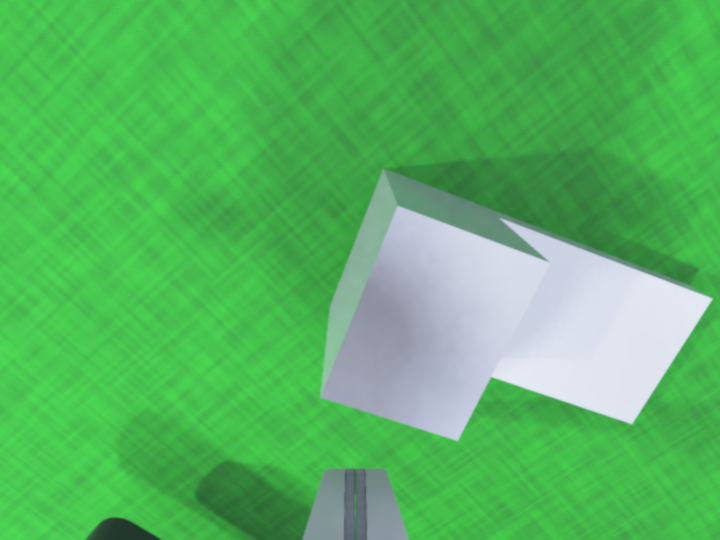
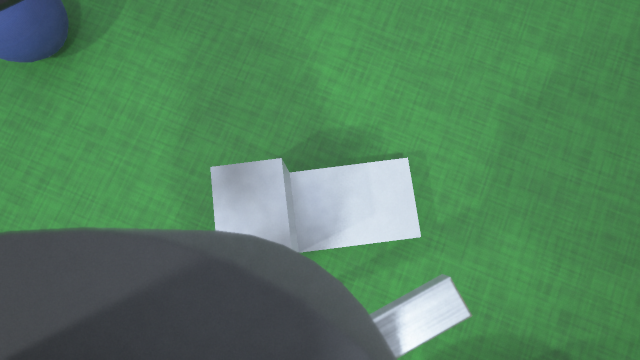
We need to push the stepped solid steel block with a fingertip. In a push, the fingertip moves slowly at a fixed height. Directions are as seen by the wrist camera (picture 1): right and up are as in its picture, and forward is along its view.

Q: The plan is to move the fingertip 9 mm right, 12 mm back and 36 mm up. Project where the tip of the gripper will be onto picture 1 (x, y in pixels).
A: [394, 343]

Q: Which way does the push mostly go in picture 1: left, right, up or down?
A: up

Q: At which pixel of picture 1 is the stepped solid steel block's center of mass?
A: [469, 300]

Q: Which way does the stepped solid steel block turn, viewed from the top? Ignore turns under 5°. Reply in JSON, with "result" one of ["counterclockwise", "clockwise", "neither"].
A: {"result": "clockwise"}
